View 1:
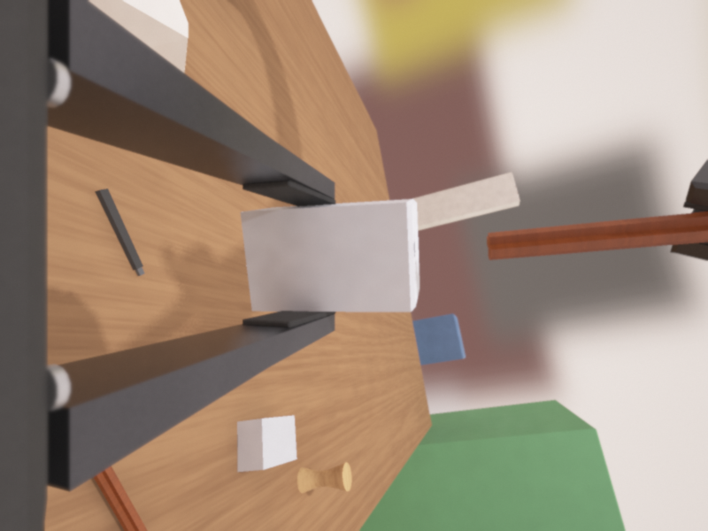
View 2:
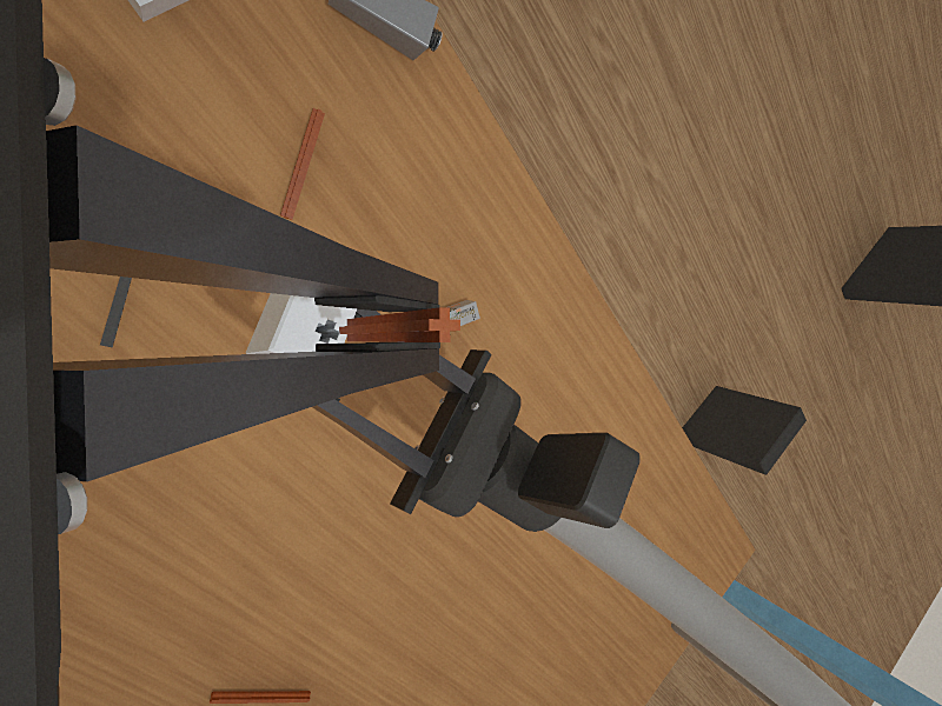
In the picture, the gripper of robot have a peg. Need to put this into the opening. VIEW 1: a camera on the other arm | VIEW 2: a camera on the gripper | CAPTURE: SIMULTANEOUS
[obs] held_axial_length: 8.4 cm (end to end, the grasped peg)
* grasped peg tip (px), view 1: (488,246)
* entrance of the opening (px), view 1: (415,248)
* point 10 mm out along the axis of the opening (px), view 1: (444,247)
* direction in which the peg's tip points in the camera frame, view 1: [-0.97, 0.08, 0.21]
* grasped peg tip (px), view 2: (350,330)
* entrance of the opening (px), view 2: (327,331)
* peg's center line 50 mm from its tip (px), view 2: (396,327)
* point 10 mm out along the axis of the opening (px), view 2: (334,330)
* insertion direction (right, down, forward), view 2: [-0.53, 0.02, 0.85]
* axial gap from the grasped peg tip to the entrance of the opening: 24.3 mm
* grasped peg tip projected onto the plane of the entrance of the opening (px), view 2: (332,333)
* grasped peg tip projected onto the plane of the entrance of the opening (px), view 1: (414,248)
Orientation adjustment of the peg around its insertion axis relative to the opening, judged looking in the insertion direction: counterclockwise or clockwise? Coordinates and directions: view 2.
clockwise
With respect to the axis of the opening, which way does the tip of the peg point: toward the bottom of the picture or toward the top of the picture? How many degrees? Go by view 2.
up, 2°
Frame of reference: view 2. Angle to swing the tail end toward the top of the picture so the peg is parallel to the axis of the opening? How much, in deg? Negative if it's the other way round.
2
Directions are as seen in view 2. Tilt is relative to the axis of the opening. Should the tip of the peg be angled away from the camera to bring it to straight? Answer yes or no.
no
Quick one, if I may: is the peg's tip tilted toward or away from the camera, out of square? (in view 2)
Away
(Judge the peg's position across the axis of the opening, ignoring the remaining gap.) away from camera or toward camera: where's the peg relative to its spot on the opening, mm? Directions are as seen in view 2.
away from camera, 1.6 mm
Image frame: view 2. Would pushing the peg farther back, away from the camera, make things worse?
Yes
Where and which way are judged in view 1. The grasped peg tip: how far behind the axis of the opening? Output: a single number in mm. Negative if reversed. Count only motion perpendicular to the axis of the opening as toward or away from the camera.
-2.1
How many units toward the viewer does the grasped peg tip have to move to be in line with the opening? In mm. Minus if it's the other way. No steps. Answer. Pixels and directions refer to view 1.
-2.1
